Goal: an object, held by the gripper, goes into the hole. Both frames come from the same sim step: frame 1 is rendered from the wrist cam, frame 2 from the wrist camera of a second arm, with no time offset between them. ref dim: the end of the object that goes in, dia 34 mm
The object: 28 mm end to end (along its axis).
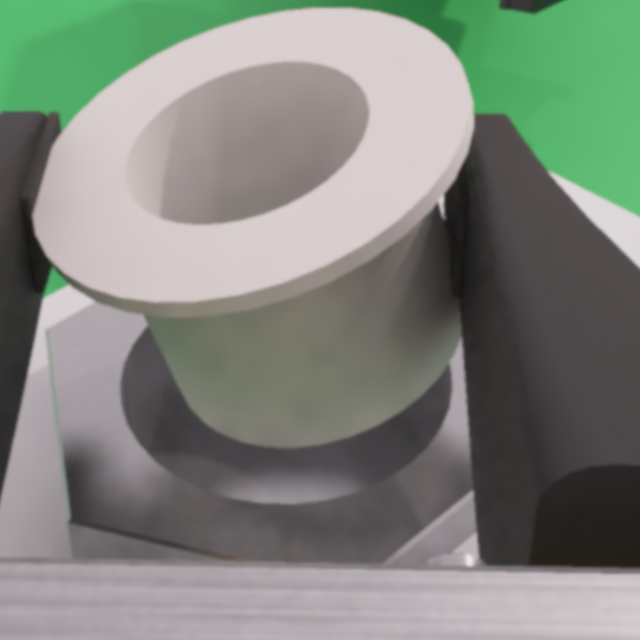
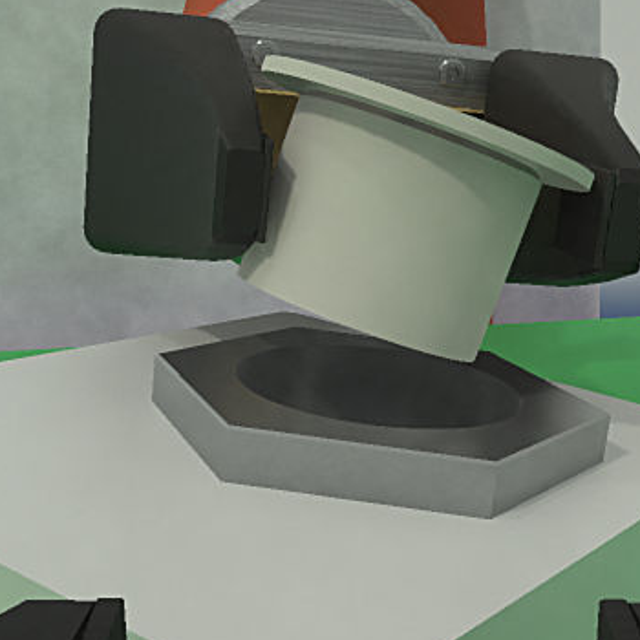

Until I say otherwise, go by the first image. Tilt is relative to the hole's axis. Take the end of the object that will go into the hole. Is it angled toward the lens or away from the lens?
Away from the lens

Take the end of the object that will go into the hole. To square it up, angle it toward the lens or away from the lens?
Toward the lens

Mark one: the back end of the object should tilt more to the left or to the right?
right

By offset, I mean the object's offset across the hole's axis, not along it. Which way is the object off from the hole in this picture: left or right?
right

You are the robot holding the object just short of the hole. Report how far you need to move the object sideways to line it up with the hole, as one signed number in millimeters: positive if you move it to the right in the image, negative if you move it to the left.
-3.8 mm

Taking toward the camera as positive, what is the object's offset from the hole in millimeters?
1.6 mm

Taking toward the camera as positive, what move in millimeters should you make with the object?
-1.6 mm
